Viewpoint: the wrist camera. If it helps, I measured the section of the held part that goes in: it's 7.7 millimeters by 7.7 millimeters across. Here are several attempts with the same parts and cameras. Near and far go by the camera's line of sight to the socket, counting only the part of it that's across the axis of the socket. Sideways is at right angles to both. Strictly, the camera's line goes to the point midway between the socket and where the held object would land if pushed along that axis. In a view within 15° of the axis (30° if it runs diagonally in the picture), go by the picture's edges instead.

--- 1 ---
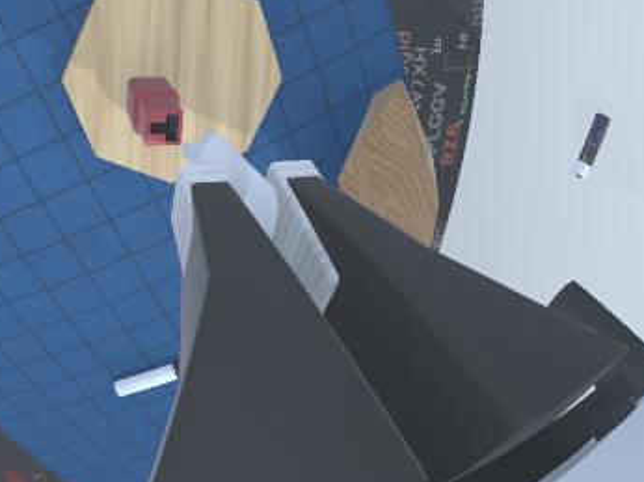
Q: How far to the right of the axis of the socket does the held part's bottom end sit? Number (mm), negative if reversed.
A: 5.3

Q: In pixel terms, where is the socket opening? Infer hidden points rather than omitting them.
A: (164, 128)

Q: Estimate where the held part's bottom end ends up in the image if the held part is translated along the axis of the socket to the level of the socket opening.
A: (174, 110)

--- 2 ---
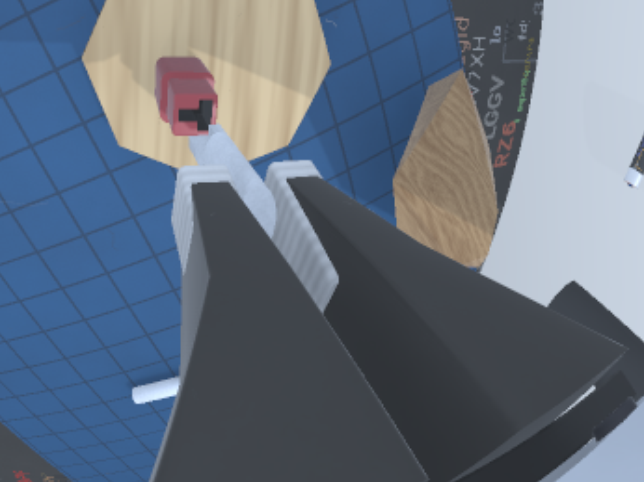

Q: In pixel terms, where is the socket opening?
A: (195, 115)

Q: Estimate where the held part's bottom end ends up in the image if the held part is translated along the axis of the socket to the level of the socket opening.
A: (198, 126)

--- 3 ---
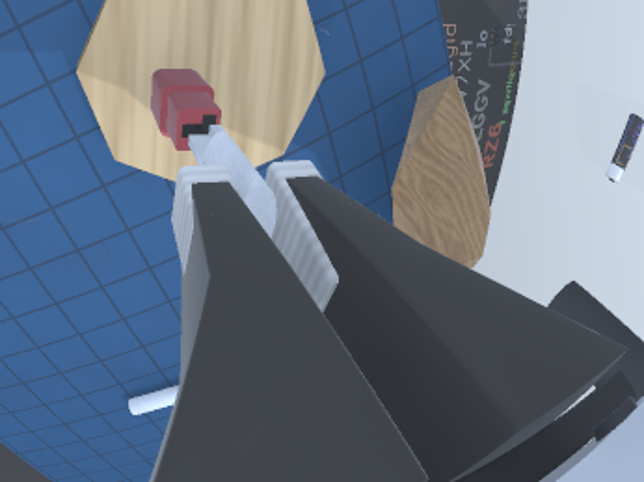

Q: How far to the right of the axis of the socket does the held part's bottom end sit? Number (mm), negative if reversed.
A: -0.1

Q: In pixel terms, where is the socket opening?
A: (198, 130)

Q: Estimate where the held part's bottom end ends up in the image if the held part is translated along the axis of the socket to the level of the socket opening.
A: (198, 131)

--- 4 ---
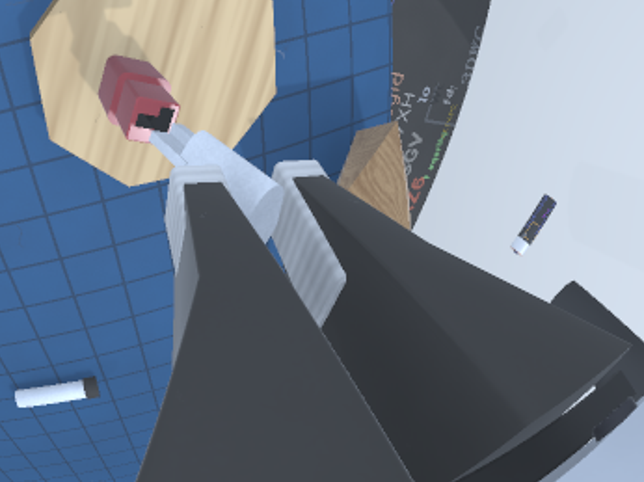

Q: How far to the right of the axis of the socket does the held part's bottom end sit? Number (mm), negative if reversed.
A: 1.2

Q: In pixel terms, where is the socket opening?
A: (153, 122)

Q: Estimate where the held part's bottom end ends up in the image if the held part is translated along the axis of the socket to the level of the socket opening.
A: (158, 128)
